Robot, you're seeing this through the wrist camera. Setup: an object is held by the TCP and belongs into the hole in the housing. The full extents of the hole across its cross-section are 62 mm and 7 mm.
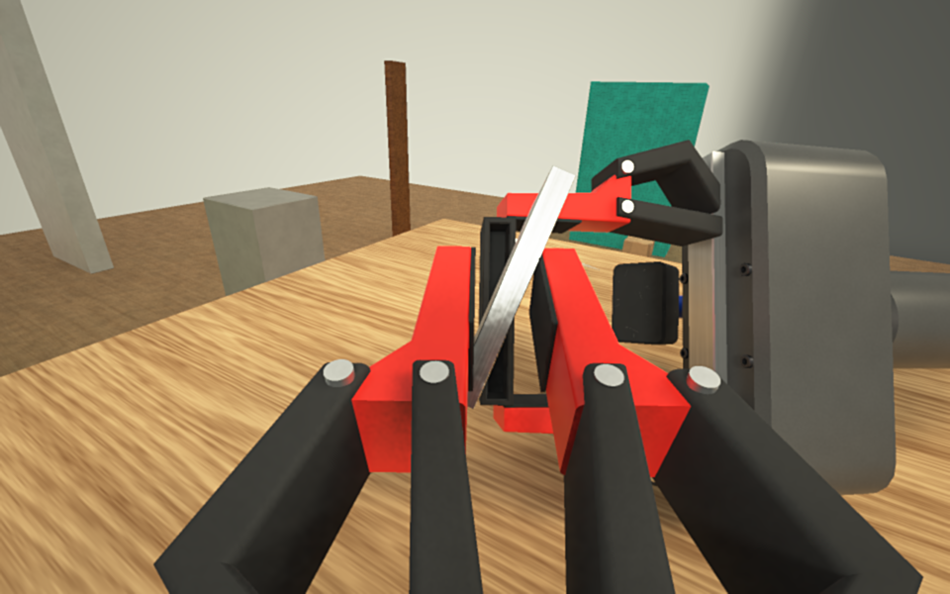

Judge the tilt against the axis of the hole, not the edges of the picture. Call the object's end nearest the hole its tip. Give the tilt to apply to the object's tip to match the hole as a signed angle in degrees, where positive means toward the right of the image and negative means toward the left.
-2°
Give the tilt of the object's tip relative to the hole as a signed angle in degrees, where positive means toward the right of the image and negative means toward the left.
+2°
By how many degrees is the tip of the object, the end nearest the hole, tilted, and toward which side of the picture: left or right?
2° to the right
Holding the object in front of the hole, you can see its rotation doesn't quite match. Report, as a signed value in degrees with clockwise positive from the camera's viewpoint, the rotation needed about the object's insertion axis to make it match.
-23 degrees
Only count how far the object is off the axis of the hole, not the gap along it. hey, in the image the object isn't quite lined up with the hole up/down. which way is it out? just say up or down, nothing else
up
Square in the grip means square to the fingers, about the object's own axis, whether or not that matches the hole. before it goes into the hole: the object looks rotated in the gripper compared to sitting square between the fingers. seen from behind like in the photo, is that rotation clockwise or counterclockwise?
clockwise
